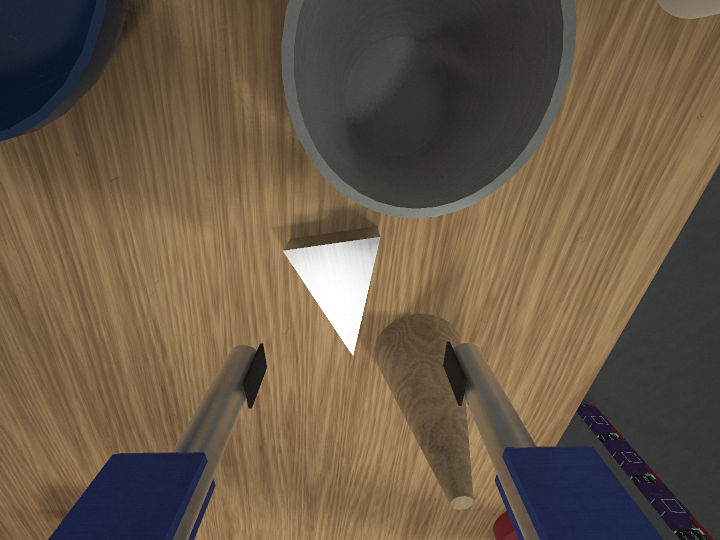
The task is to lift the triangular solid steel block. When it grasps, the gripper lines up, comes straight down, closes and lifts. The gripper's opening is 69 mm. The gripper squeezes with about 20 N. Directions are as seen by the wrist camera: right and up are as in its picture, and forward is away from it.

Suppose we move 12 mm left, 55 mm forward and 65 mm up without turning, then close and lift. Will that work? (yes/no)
no

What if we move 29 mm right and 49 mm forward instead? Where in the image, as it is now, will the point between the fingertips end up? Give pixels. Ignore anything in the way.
[409, 328]

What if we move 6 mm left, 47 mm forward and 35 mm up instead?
[346, 264]
